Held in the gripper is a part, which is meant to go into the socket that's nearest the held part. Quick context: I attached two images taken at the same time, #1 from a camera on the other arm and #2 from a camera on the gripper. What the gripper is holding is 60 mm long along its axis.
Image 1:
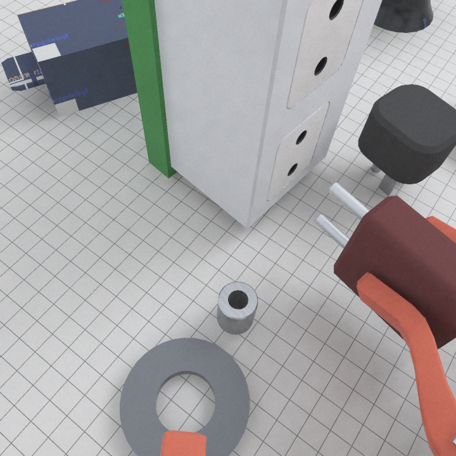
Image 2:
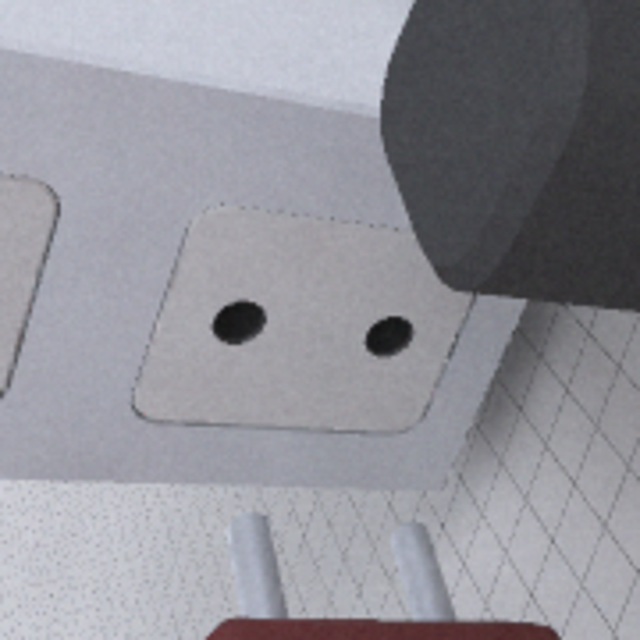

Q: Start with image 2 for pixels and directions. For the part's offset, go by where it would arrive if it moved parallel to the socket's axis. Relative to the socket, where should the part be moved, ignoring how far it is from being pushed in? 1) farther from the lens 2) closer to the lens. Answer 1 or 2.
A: 2
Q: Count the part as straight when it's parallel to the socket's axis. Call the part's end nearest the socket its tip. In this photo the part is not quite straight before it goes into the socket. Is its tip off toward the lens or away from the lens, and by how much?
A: Toward the lens, 5°
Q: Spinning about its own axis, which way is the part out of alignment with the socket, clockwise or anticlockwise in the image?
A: It's out clockwise.
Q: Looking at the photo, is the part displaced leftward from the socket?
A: Yes
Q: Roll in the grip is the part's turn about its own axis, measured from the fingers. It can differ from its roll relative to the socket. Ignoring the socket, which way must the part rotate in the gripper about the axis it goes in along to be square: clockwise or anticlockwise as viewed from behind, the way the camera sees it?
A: anticlockwise
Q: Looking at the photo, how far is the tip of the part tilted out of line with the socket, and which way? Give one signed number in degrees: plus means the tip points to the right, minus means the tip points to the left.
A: 3°
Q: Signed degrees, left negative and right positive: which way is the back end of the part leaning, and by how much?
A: -3°
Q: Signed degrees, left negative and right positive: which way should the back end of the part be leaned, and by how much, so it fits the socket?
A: +3°
